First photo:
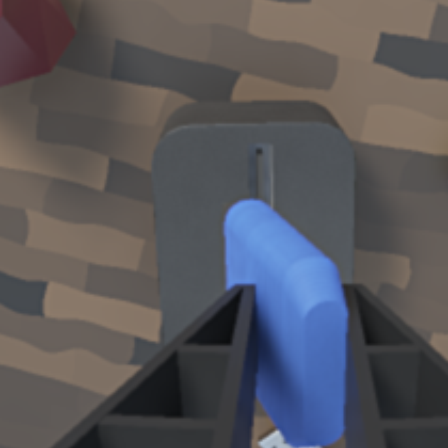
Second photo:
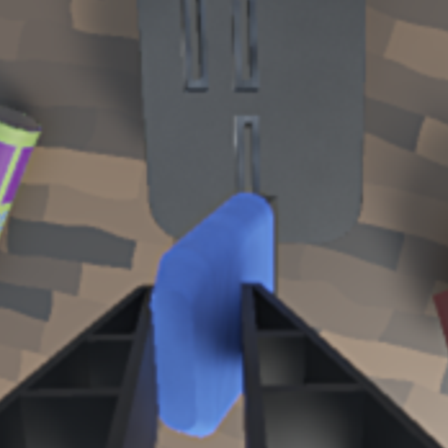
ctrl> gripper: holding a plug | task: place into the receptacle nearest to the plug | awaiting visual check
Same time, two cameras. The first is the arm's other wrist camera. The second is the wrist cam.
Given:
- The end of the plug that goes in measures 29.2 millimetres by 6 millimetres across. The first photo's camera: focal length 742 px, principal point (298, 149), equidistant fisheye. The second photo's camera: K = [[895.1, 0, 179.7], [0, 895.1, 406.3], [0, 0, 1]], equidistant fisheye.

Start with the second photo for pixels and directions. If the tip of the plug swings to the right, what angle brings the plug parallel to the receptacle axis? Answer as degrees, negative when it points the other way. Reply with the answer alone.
-15

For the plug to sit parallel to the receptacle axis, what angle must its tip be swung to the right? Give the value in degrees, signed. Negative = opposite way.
-15

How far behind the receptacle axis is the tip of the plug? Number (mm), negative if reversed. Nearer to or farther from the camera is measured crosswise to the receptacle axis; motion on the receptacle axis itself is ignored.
1.9

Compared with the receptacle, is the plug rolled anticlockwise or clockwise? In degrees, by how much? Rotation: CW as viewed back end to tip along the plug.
0°

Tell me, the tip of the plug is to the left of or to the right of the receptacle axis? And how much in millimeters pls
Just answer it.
Right, 7.6 mm

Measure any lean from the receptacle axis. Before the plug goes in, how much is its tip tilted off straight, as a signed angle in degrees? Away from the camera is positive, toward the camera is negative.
-4°
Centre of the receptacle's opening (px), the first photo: (260, 195)
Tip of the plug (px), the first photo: (238, 270)
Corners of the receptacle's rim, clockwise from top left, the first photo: (248, 144), (271, 143), (272, 243), (250, 244)
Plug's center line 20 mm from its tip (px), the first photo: (270, 310)
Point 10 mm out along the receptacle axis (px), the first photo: (262, 206)
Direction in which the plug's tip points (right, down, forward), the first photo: [-0.36, -0.21, 0.91]
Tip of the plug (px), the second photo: (263, 263)
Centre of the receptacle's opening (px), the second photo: (247, 170)
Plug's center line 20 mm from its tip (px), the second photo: (229, 301)
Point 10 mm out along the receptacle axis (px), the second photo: (245, 180)
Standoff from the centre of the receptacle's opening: 60.8 mm
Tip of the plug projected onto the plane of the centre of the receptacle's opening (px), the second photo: (274, 182)
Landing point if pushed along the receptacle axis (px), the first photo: (235, 184)

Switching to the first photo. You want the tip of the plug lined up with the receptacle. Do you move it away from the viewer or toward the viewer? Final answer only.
Away
